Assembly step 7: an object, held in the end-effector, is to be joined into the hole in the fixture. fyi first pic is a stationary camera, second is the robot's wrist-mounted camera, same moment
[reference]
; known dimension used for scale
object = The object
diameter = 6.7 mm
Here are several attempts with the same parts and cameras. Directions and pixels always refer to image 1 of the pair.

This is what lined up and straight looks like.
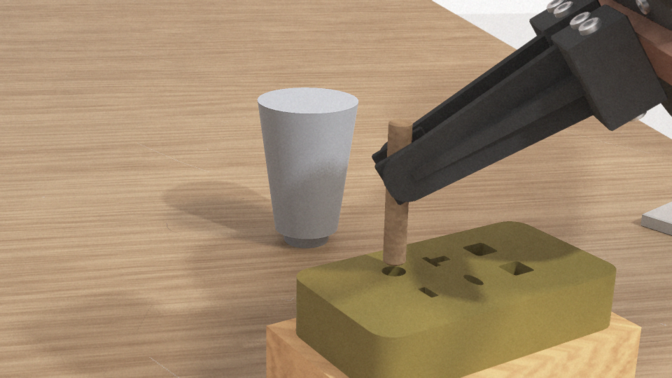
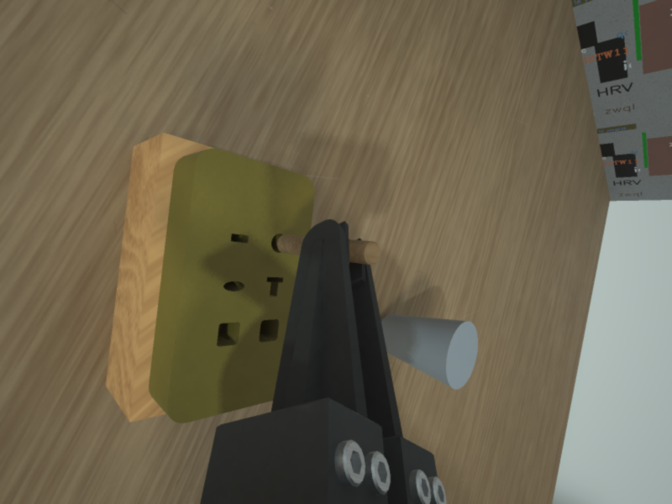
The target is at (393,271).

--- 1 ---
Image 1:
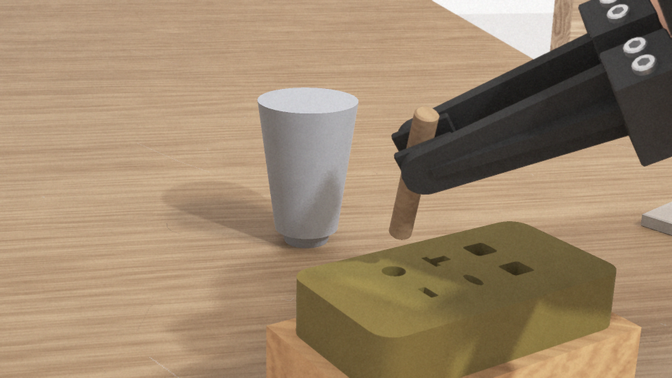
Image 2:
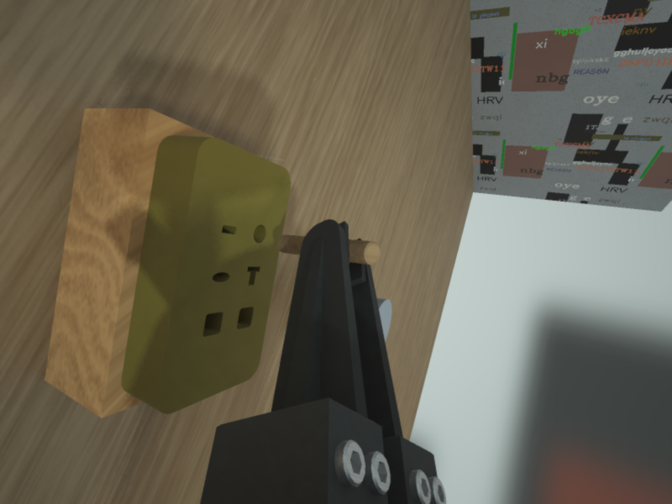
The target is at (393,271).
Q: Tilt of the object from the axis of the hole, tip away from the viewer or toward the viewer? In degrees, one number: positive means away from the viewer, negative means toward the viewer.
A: 18
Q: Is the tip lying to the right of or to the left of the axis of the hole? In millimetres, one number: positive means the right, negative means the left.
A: 1.3
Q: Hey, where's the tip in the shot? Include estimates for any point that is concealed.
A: (399,233)

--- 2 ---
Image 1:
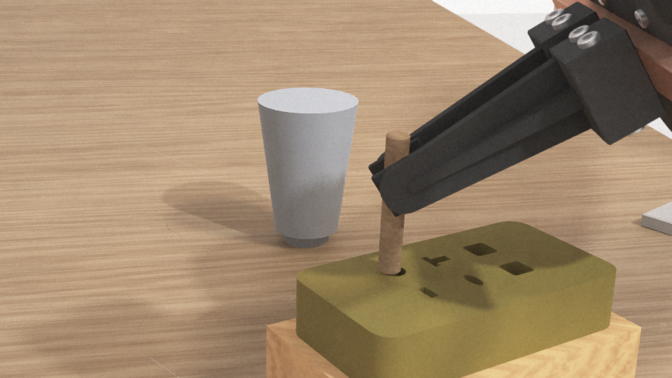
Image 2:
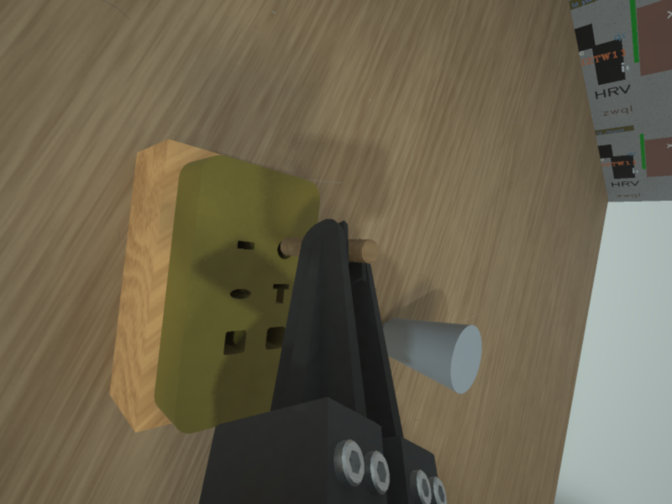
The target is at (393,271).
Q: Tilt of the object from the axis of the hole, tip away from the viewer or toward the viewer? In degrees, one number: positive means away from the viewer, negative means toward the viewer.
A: 4
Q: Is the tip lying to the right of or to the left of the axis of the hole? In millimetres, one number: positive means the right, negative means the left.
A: -1.4
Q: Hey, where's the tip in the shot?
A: (389,270)

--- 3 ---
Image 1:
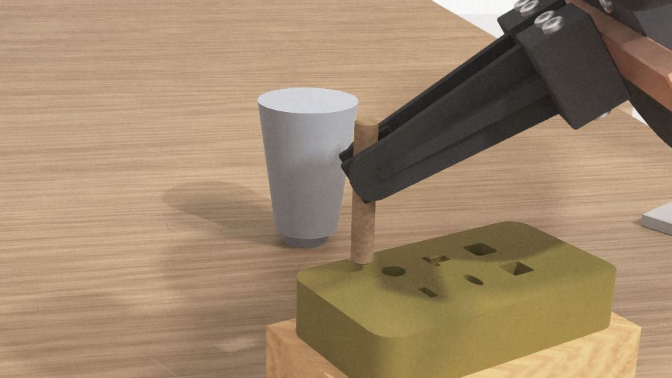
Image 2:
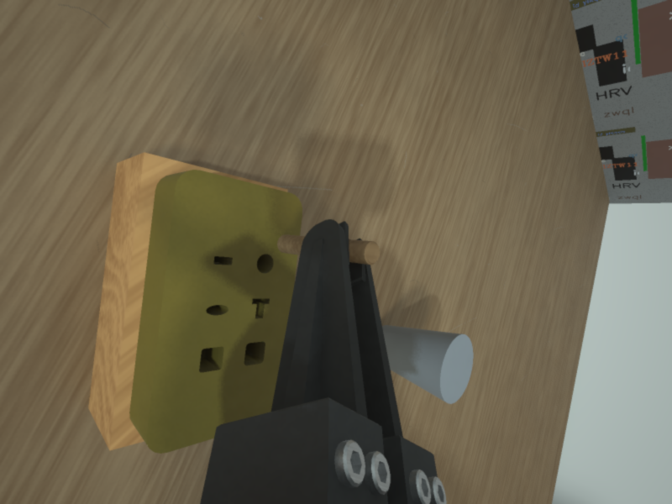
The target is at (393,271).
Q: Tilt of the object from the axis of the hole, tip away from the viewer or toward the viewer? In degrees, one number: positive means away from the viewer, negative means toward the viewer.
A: 0
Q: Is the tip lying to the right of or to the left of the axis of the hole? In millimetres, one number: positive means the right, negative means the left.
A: -9.3
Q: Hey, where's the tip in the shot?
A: (361,261)

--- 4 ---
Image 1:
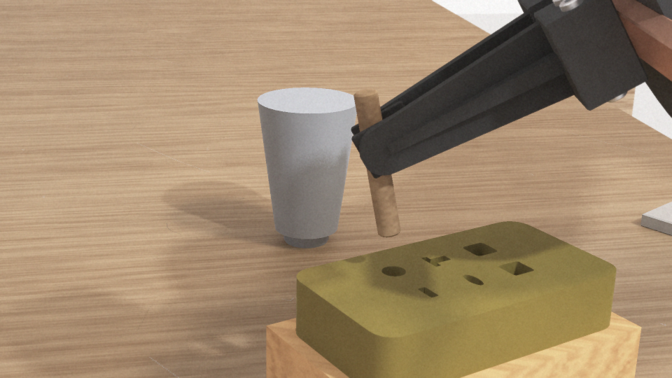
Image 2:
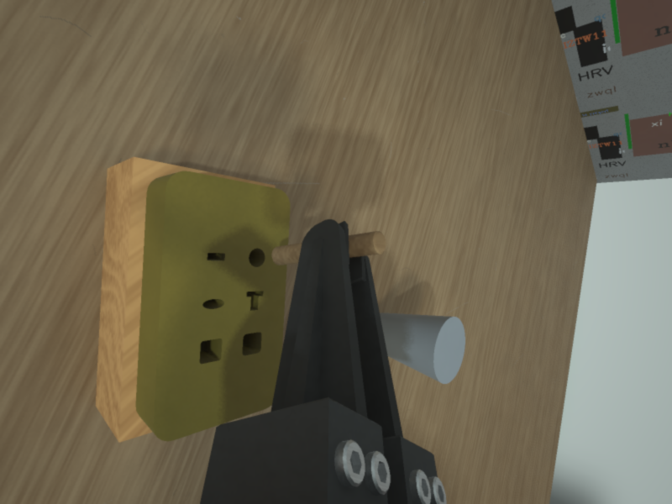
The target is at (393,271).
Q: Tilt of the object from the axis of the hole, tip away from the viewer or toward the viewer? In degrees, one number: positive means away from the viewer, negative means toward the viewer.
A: 0
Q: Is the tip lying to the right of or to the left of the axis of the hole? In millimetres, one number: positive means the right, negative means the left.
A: -1.7
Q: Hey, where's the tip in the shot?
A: (389,233)

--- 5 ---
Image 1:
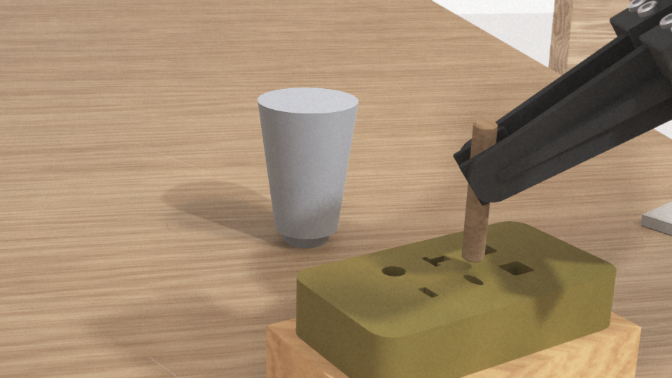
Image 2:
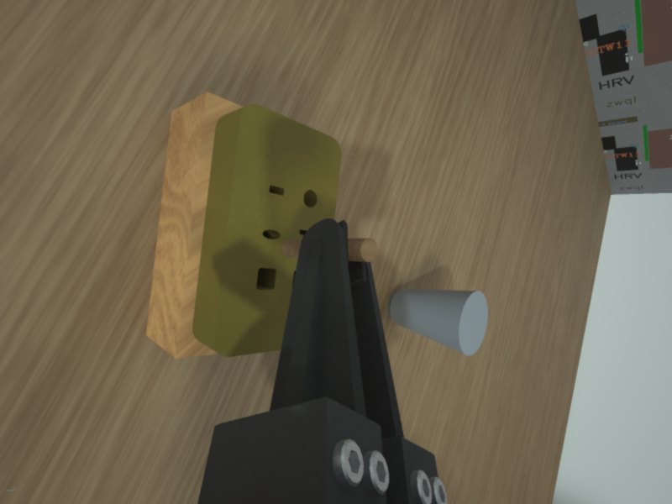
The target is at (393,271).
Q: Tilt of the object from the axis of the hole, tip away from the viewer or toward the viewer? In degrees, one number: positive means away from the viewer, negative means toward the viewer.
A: 6
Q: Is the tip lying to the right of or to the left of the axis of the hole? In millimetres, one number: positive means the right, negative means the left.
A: 22.6
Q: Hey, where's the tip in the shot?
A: (472,257)
